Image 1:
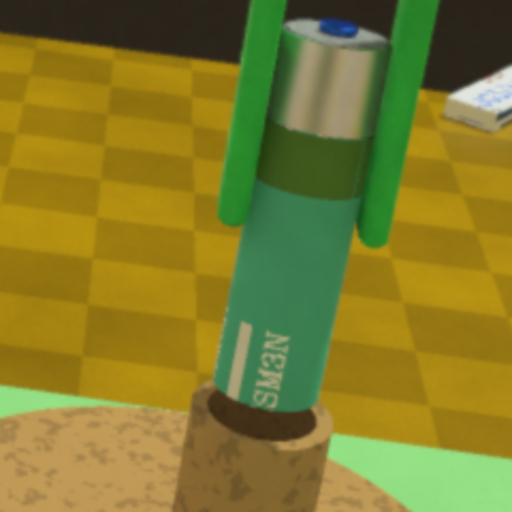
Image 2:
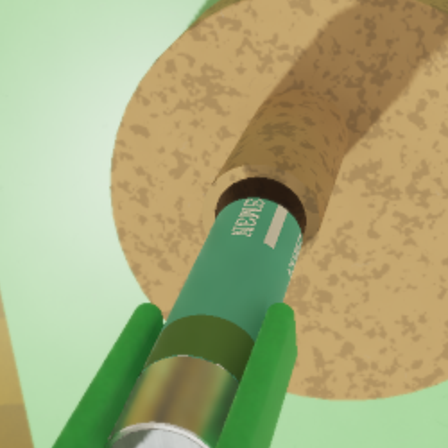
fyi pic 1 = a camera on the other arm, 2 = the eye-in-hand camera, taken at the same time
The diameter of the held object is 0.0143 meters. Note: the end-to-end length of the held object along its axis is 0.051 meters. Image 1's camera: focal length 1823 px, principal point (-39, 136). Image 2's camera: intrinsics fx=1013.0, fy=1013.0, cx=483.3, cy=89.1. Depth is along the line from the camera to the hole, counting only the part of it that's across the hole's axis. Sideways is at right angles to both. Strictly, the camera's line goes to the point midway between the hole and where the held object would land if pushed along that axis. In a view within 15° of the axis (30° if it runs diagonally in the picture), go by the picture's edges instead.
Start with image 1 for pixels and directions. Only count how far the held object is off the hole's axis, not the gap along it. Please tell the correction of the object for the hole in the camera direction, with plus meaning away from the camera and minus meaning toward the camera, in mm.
-1.7 mm

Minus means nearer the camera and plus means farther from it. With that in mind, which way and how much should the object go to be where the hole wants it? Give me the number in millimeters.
-1.7 mm

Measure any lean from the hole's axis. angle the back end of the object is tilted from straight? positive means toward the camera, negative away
-6°

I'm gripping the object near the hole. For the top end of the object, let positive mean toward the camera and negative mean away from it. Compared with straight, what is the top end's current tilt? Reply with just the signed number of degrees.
-6

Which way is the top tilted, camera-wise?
Away from the camera.
